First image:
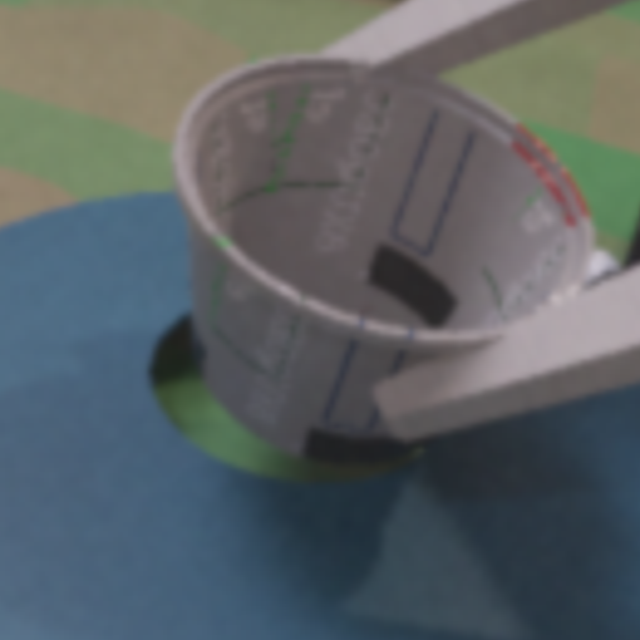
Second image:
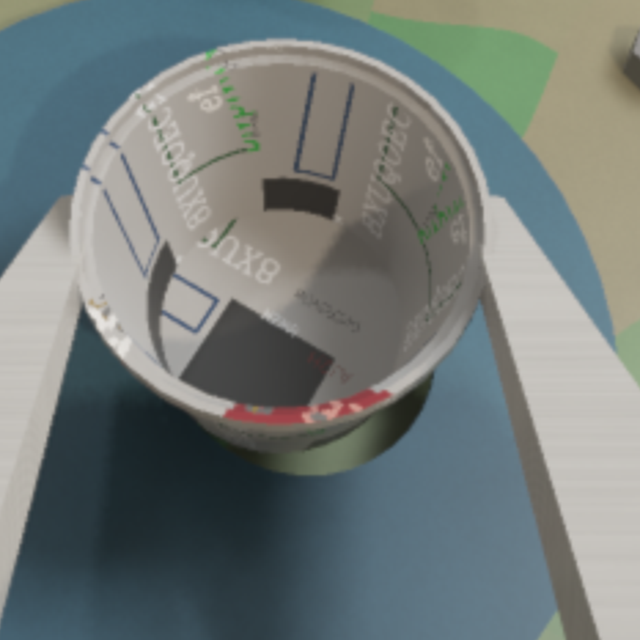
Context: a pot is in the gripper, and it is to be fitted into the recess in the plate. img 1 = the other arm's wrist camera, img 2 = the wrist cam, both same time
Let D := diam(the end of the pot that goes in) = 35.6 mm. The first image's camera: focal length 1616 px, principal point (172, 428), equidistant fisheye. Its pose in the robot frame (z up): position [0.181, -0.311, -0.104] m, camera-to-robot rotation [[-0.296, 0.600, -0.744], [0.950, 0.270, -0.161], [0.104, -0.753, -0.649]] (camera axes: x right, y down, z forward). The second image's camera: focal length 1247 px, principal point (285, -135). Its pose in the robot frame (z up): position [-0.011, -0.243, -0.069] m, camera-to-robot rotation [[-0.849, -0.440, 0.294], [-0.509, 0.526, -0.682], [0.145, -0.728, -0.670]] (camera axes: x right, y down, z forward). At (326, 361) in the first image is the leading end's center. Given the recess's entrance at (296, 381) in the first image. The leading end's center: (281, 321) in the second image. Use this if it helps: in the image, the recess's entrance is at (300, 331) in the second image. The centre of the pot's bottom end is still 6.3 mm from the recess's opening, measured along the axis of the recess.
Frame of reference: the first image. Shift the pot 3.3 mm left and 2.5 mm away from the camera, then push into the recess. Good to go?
No. Swing the pot's top 6° left and 6° away from the camera, pivoting on its leading end. Then make that move, and guide it straight in.
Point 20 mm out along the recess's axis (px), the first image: (320, 260)
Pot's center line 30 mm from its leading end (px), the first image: (387, 188)
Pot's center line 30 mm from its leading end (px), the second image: (281, 212)
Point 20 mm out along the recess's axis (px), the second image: (323, 260)
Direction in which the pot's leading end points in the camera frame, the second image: [0.00, 0.71, 0.71]
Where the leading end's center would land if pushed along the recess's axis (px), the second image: (275, 342)
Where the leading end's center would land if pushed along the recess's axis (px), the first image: (318, 398)
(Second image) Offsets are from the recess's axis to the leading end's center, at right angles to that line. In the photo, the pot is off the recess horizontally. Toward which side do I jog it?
The right side
